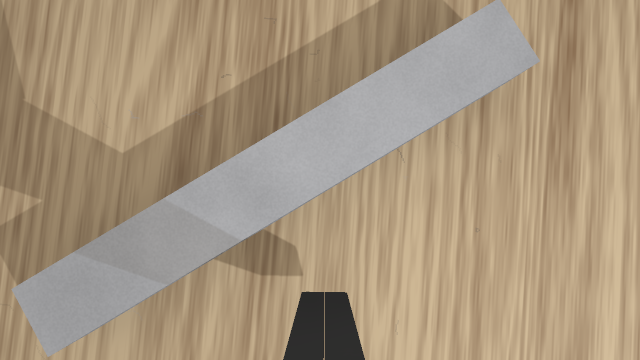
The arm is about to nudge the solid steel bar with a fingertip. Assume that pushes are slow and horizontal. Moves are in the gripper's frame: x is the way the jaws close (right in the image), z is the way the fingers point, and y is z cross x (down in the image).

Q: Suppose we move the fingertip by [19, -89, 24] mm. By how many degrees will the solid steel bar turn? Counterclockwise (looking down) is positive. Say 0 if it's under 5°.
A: 24

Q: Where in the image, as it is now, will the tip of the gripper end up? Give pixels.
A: [386, 0]

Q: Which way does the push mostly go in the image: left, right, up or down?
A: up

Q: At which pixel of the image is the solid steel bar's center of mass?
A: [281, 176]

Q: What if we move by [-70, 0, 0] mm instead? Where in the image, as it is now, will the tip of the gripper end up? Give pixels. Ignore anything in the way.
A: [91, 300]
